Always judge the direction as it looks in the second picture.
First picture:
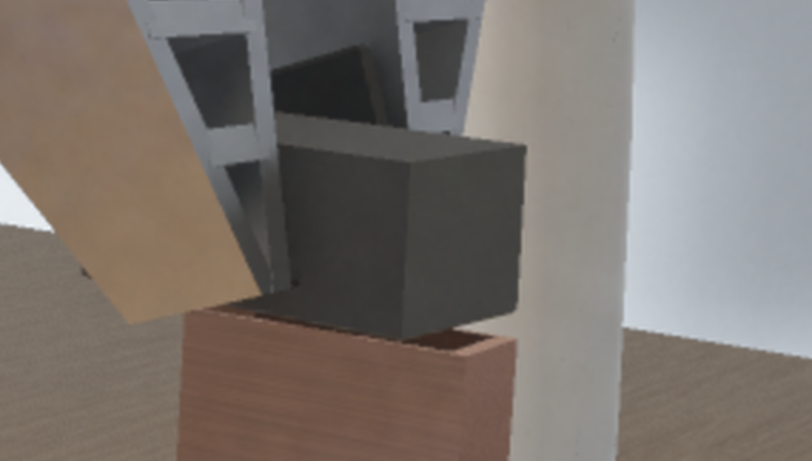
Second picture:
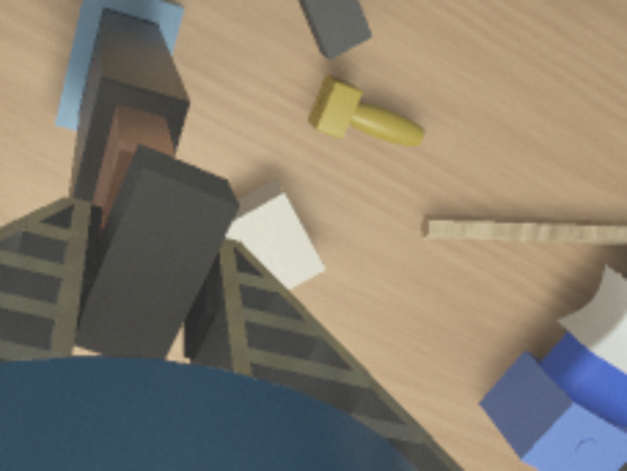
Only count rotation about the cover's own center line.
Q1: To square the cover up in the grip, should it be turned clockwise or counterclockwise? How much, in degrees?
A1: Counterclockwise, 7°
